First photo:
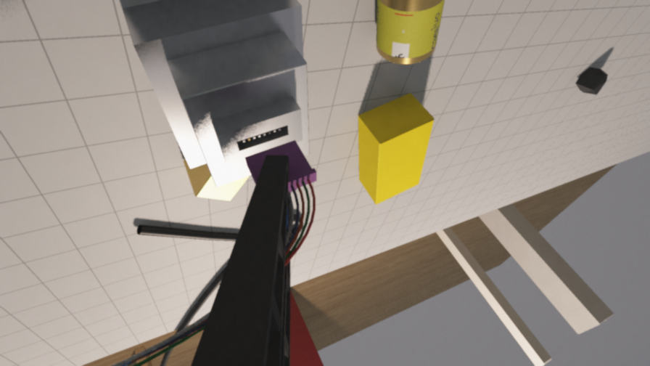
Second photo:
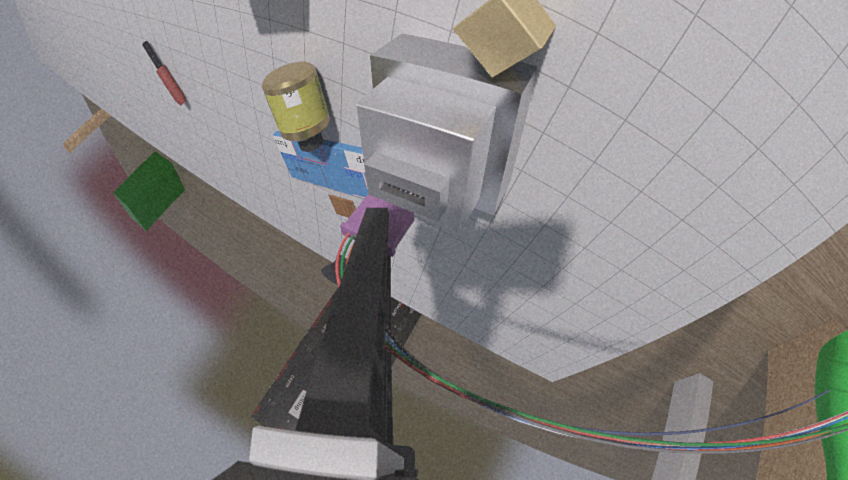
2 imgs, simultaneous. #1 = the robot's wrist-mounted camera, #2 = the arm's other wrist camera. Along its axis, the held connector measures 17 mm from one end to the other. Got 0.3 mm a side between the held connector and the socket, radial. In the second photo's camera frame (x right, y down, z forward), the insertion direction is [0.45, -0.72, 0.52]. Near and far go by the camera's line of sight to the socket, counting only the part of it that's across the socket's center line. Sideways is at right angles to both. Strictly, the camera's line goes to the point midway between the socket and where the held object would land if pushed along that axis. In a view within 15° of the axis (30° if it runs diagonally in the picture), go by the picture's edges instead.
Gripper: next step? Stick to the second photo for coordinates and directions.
It's lined up and straight, so slide it straight in.
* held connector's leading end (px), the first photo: (270, 152)
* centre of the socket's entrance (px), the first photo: (263, 138)
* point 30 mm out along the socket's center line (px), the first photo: (295, 199)
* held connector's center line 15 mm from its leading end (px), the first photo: (286, 182)
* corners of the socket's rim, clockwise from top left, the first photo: (236, 141), (287, 125), (288, 134), (239, 151)
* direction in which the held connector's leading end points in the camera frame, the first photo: [-0.43, -0.74, 0.52]
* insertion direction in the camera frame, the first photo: [-0.43, -0.74, 0.52]
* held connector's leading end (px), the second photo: (391, 206)
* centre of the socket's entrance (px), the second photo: (401, 193)
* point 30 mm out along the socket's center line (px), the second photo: (356, 253)
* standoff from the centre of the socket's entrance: 7.5 mm
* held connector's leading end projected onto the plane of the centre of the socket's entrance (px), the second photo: (401, 193)
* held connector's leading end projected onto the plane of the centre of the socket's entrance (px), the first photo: (263, 138)
